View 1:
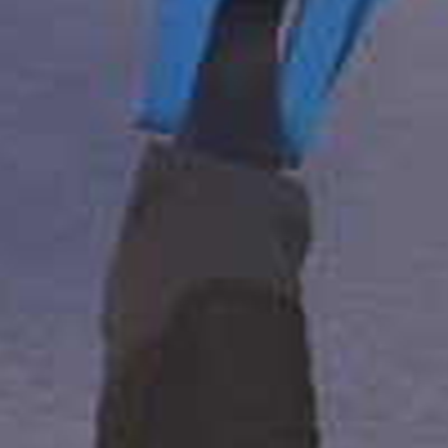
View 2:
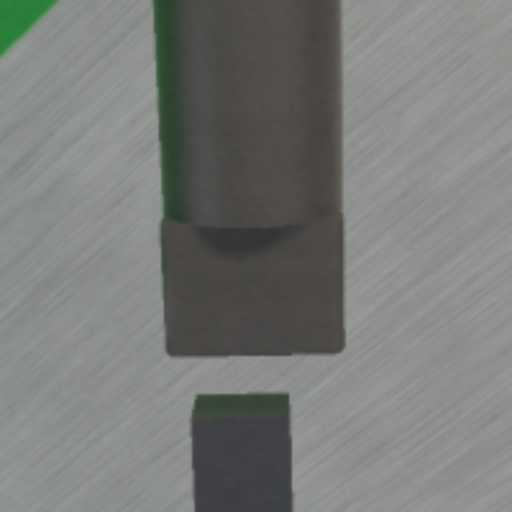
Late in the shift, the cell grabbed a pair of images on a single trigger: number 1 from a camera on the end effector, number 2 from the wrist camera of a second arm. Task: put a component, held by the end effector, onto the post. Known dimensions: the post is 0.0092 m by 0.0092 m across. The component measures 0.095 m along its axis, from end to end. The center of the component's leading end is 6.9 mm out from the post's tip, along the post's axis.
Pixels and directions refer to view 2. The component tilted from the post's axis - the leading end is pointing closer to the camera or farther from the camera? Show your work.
If it were straight, the component would be seen about 79° from end-on
It's seen about 75° from end-on
Its tail end leans 79 - 75 = 4° closer to the camera, so its leading end points farther from the camera
Final answer: farther

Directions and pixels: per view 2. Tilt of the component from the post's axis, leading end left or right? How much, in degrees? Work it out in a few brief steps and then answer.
Leading end at [256, 332]
20 mm back along its center line: [250, 119]
If it were straight, that would be at [250, 118]
The difference has a component of 0.3 px right
At about 11.0 px/mm, that's 0.3 / 11.0 = 0.0 mm
Its tail end leans asin(0.0 / 20) = 0° that way
Final answer: 0°

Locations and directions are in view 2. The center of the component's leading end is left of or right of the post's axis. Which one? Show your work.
Leading end at [256, 332], post at [241, 405]
Gap along the axis ≈ 6.9 mm
Pushed straight on, it lands at [258, 403]
Its miss has a component of 16.9 px right
Scale that way ≈ 10.44 px/mm
Offset = 16.9 / 10.44 = 1.6 mm
Final answer: right
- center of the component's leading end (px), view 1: [205, 236]
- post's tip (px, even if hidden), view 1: [223, 208]
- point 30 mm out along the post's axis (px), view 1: [219, 344]
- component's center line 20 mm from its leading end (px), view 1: [205, 312]
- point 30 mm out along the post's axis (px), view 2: [231, 84]
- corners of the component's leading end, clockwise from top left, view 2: [178, 313], [337, 309], [345, 355], [164, 358]
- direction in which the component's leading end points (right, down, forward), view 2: [0.03, 0.96, 0.28]
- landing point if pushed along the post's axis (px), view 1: [206, 208]

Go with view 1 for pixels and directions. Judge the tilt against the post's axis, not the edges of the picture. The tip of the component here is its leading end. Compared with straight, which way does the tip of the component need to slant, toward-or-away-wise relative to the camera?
Toward the camera

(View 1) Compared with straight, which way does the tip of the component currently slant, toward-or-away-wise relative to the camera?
Away from the camera

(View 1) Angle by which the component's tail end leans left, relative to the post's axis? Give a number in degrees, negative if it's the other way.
-1

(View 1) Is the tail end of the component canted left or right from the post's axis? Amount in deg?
1° right
